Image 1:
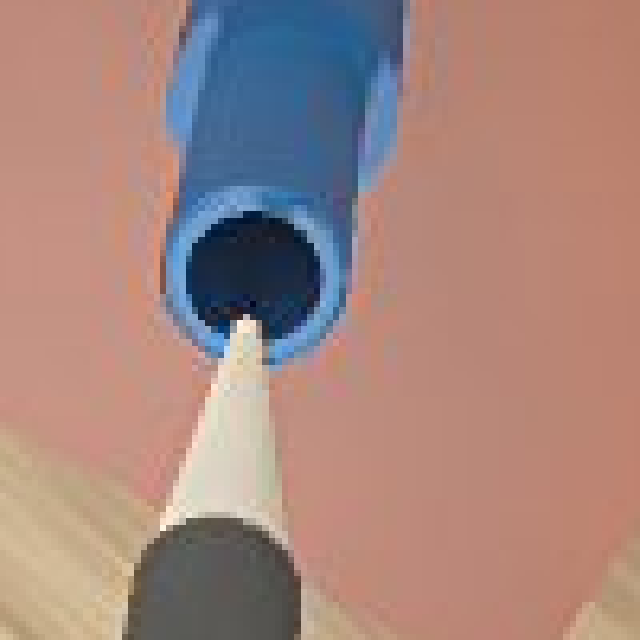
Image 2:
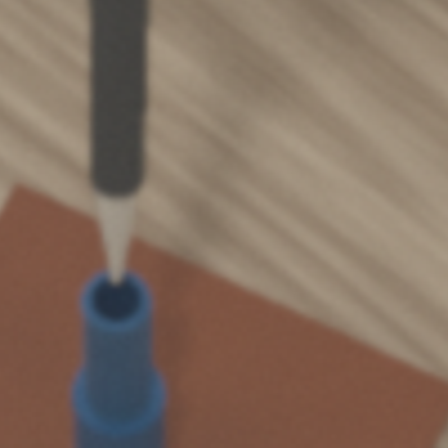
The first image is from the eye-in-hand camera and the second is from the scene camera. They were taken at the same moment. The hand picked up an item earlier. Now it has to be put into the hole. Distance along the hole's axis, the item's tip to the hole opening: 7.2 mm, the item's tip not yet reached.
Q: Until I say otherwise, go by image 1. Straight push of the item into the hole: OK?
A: Yes. It's lined up and straight, so guide it straight in.
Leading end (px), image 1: (246, 329)
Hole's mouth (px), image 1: (253, 278)
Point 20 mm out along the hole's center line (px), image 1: (231, 413)
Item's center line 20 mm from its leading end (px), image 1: (229, 482)
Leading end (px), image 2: (116, 278)
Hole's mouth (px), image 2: (116, 299)
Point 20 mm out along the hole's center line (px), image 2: (114, 235)
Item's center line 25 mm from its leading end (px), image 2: (116, 199)
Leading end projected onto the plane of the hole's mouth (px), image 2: (116, 300)
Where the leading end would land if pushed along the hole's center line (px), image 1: (254, 283)
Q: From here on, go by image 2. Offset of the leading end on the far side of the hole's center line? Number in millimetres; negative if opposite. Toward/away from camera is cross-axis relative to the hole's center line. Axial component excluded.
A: 0
